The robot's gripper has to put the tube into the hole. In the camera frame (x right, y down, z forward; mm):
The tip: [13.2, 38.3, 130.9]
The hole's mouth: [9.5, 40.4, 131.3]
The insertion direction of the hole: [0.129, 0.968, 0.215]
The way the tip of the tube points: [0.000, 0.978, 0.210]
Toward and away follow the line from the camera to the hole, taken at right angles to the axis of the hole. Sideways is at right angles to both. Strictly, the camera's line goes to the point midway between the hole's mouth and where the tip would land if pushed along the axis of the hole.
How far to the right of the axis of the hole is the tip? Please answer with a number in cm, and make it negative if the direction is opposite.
+0.4
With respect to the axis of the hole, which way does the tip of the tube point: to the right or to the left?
left
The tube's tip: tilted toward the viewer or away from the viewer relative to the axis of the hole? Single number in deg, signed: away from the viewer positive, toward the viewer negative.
-1
